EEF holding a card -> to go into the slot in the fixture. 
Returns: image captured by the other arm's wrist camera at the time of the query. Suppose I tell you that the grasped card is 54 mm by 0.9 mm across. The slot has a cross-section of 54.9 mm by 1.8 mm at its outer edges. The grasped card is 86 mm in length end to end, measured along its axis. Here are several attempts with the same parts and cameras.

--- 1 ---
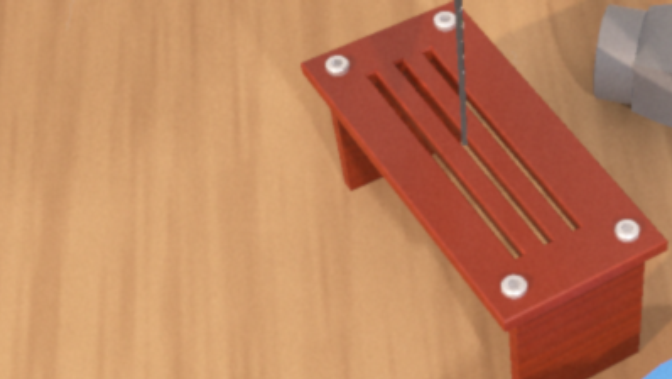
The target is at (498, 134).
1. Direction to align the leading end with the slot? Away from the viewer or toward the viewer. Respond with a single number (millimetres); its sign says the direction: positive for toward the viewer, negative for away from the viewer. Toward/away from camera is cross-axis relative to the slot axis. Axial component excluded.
+3.5

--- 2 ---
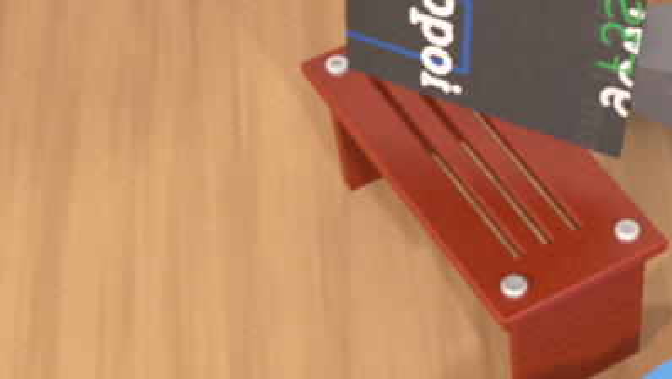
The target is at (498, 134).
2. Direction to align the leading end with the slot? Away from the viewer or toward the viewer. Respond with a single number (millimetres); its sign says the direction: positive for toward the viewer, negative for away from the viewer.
-2.5

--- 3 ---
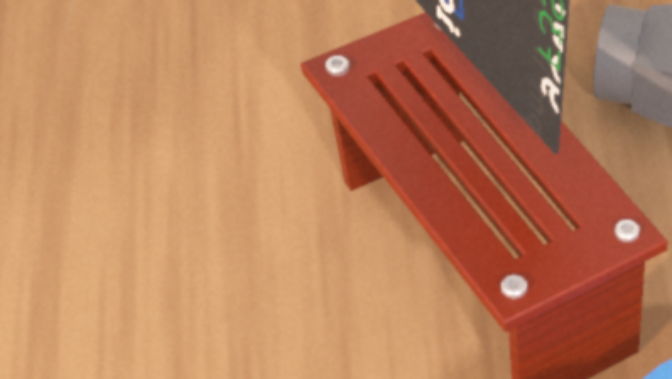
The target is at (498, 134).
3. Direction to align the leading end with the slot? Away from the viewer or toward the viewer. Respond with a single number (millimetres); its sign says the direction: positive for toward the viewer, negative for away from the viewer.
+8.0

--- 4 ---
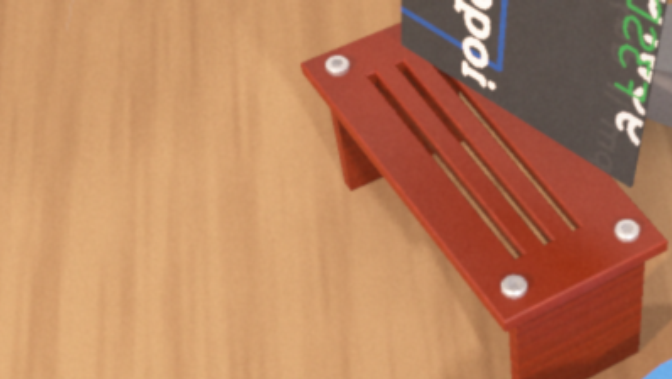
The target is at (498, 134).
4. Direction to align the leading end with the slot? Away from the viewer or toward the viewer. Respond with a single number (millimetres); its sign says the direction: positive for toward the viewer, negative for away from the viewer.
-5.5

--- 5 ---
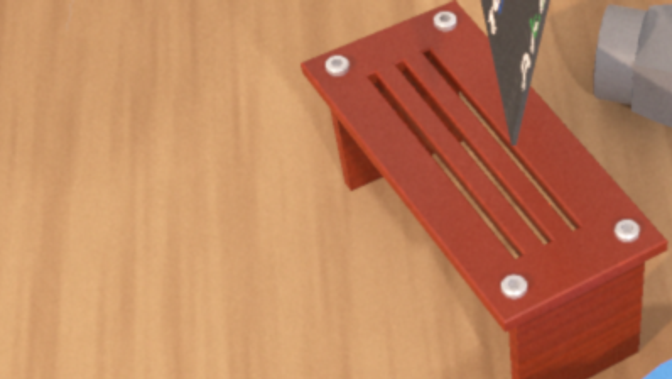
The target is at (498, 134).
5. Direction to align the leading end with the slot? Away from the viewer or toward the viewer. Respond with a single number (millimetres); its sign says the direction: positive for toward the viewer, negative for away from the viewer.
0.0

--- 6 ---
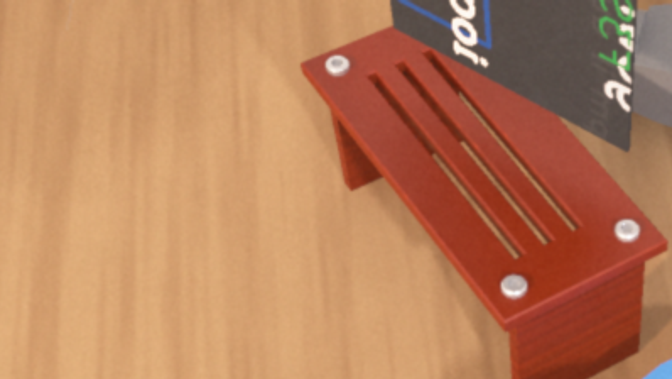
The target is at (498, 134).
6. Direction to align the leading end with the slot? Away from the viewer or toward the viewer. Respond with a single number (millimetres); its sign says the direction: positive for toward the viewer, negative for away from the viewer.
+1.4

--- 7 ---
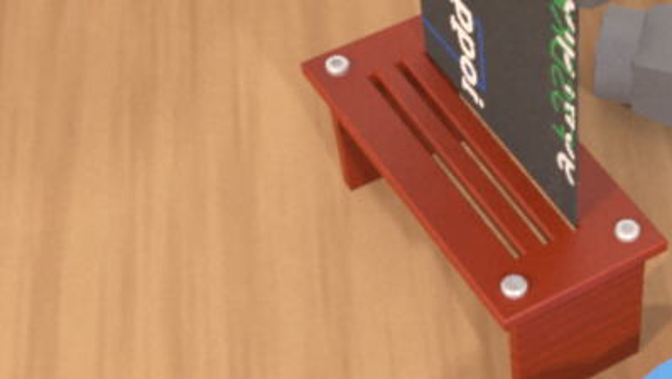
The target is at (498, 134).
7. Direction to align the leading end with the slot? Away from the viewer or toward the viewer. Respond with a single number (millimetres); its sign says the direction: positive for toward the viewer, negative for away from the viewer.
0.0

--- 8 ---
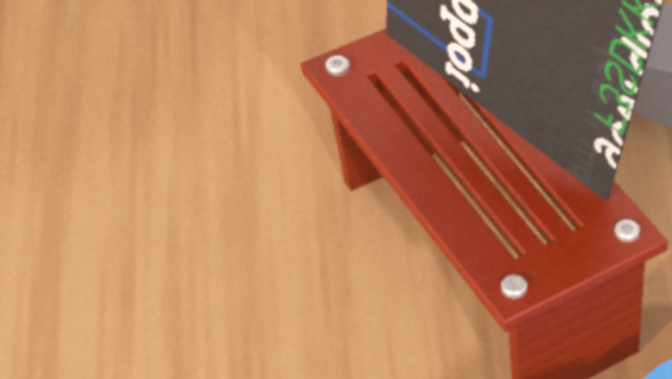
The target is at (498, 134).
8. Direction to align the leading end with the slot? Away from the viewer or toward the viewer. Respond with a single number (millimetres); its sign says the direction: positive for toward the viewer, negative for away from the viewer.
-0.1
